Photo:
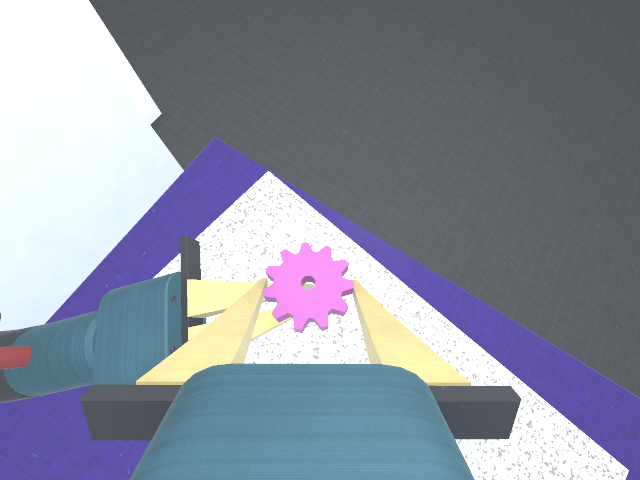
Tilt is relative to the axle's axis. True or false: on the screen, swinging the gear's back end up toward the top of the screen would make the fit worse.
True
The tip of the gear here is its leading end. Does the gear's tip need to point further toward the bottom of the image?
No
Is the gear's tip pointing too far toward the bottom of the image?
Yes
